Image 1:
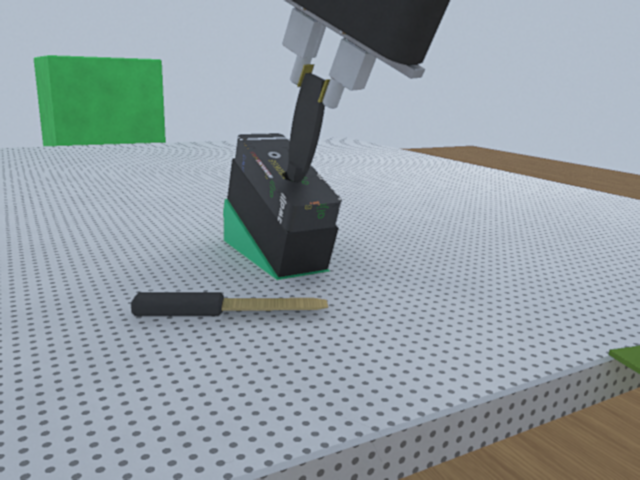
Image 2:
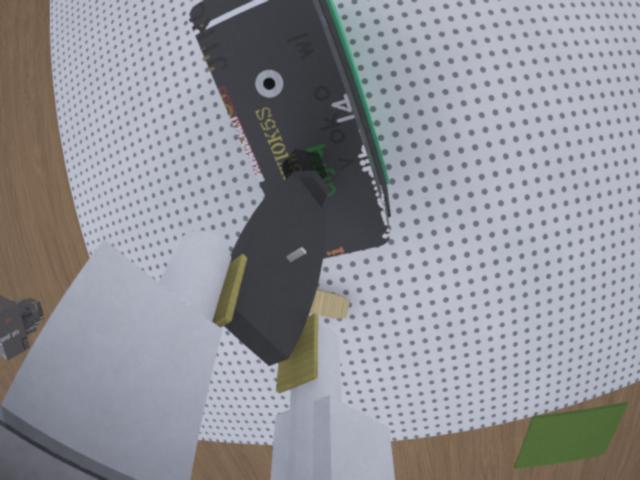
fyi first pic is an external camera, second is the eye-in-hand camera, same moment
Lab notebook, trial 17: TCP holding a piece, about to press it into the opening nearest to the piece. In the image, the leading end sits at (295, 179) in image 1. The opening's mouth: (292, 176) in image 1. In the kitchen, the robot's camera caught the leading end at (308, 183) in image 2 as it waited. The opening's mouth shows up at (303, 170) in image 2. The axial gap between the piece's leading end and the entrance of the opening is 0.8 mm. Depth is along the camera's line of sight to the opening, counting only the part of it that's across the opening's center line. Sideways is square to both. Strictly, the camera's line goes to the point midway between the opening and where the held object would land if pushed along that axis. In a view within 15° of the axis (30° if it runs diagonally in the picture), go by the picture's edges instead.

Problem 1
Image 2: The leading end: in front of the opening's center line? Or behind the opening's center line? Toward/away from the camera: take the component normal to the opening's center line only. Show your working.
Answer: Image 2: leading end at (308, 183), opening at (303, 170)
Image 1: leading end at (295, 179), opening at (292, 176)
Let g be the gap along the axis, d the offset away from image 2's camera, and s the offset to the right in image 2
s ≈ 3.5 mm
In image 2 it looks 3.7 mm out along the axis: 0.4 g + 0.92 d - 0.03 s = 3.7
In image 1 it looks -1.3 mm out along the axis: 0.88 g - 0.46 d - 0.08 s = -1.3
Solving: g = 0.8 mm, d = 3.8 mm
=> behind
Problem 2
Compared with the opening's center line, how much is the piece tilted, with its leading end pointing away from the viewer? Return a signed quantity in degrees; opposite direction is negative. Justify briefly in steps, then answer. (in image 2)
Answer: If it were straight, the piece would be seen about 25° from end-on
It's seen about 23° from end-on
Its back end leans 25 - 23 = 2° toward the viewer, so its leading end points away from the viewer
=> 2
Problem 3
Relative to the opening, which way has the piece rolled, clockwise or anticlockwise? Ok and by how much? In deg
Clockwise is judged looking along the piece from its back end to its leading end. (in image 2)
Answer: 17° anticlockwise
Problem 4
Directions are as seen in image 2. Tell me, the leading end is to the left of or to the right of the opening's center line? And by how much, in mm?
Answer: 3.5 mm right
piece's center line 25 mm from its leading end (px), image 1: (302, 147)
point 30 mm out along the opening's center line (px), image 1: (299, 139)
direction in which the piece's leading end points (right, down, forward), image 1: [-0.20, 0.83, 0.52]
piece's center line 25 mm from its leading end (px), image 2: (297, 213)
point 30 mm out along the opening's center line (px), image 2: (287, 208)
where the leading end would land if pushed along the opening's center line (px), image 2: (309, 182)
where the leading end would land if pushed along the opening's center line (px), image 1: (295, 179)
